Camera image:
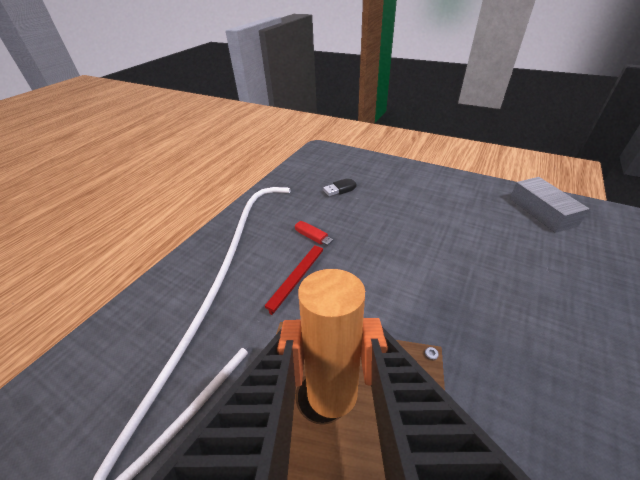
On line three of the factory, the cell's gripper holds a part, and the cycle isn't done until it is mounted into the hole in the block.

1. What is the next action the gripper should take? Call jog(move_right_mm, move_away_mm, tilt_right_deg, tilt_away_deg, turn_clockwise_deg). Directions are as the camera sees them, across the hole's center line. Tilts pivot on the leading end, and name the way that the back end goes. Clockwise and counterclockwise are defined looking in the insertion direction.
jog(-4.7, 0.4, -1, -6, 0)

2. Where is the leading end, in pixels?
(332, 392)

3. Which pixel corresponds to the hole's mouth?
(322, 394)

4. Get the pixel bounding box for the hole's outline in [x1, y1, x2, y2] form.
[297, 370, 347, 421]

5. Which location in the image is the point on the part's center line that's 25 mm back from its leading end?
(332, 361)

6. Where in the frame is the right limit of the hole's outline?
(347, 393)

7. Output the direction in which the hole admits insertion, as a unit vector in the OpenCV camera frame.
[0.04, 0.74, 0.67]

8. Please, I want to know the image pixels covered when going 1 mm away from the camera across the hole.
2.1

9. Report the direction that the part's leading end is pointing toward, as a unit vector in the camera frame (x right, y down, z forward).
[0.03, 0.81, 0.59]

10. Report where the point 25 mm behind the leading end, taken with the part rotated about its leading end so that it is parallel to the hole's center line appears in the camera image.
(331, 367)

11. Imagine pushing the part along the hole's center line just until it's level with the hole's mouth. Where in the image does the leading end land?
(332, 395)
